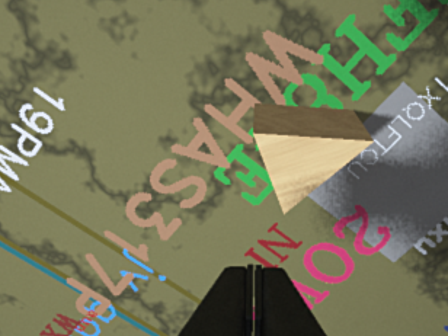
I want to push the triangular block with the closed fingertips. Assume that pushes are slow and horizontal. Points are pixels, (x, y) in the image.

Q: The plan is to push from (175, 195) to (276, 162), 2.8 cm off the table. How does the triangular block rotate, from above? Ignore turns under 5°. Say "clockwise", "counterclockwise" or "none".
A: none

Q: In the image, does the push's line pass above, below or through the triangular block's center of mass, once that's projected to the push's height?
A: Through it

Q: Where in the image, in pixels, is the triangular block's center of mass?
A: (298, 145)
